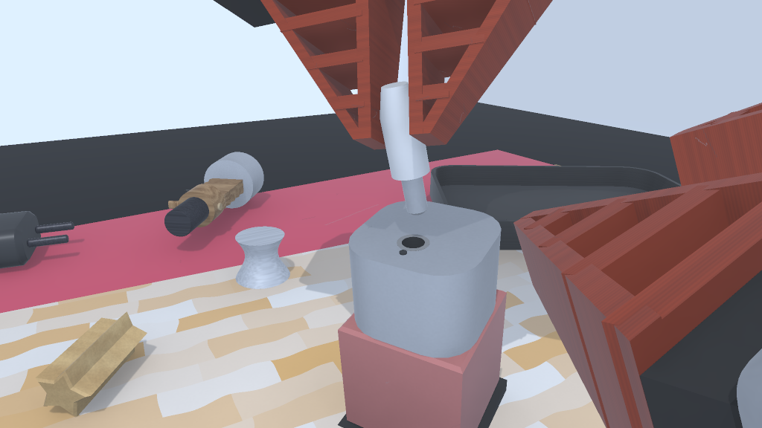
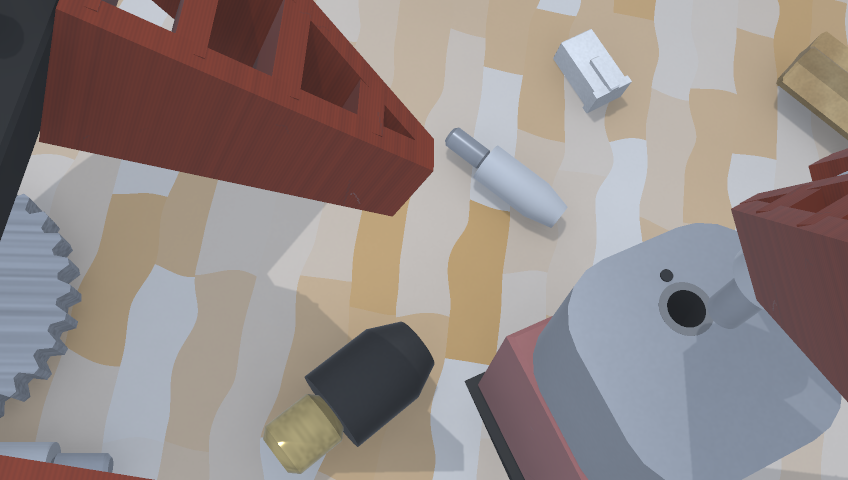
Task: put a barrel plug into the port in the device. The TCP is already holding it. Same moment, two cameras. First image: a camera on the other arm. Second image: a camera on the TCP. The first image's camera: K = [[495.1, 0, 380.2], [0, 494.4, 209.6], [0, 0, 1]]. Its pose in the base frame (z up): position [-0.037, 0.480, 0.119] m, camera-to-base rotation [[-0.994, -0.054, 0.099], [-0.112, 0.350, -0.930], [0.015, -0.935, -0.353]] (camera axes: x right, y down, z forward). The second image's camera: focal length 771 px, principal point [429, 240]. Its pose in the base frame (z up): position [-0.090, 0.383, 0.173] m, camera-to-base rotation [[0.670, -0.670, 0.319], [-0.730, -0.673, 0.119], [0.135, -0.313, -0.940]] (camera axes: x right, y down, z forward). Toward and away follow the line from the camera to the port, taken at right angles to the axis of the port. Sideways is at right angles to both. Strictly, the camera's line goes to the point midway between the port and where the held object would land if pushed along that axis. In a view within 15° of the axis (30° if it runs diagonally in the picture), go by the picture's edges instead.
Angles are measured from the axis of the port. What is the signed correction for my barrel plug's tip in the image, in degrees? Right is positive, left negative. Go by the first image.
-9°
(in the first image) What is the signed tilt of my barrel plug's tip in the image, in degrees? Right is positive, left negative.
9°
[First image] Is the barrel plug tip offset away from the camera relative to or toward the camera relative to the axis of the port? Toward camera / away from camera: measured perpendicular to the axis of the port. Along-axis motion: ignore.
away
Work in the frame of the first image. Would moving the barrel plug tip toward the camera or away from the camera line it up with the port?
toward
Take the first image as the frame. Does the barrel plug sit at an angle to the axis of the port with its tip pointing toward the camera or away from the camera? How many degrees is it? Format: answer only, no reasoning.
toward, 2 deg
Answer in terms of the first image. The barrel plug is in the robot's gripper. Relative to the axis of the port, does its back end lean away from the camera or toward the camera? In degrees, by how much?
away, 2 deg
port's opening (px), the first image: [413, 242]
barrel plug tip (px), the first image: [418, 212]
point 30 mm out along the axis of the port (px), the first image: [411, 132]
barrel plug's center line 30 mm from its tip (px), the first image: [396, 99]
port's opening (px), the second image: [686, 308]
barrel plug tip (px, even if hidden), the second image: [722, 313]
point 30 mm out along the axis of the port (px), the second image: [785, 223]
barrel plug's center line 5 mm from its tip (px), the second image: [741, 298]
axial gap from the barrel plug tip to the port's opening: 7.2 mm
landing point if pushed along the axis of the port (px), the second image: [701, 329]
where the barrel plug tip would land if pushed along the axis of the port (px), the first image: [418, 235]
